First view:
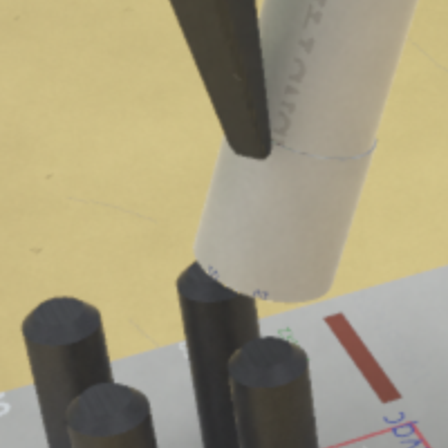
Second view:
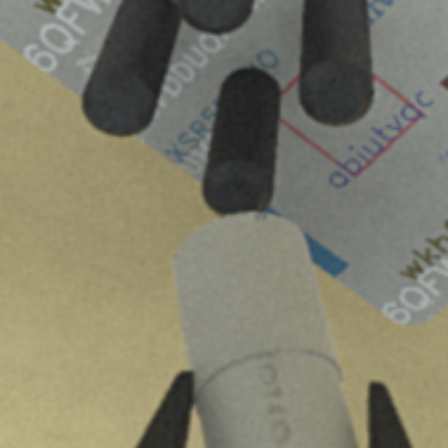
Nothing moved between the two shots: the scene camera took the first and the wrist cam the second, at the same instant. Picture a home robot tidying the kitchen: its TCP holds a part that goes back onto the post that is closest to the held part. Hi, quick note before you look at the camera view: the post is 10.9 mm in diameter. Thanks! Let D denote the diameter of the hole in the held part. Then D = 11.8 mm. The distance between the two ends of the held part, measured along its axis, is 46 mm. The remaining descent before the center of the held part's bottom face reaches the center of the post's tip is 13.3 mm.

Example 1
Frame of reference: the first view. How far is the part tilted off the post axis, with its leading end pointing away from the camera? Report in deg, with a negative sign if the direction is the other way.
-3

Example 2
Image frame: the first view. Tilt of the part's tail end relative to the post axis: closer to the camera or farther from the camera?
farther

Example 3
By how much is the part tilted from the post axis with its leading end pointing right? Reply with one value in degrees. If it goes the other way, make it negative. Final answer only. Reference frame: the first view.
-20

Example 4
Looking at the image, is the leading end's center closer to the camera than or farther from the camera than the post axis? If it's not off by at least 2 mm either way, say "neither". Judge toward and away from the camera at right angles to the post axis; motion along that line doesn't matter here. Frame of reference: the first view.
neither

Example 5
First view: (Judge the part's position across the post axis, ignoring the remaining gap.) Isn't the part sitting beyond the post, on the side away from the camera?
Yes

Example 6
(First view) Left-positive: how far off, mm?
-1.1 mm

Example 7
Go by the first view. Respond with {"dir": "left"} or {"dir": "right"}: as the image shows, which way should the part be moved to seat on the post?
{"dir": "left"}
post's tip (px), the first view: (266, 351)
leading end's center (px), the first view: (263, 264)
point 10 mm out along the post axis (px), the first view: (258, 290)
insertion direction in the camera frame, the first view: [-0.01, 0.78, 0.63]
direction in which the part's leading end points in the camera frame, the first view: [-0.34, 0.80, 0.49]
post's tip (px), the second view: (236, 198)
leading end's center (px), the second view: (239, 255)
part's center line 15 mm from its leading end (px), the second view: (259, 348)
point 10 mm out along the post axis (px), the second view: (231, 238)
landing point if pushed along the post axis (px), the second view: (246, 200)
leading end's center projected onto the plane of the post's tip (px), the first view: (274, 346)

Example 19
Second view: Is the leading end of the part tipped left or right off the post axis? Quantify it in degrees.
16 deg left

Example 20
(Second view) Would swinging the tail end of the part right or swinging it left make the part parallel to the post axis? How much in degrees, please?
16 deg left
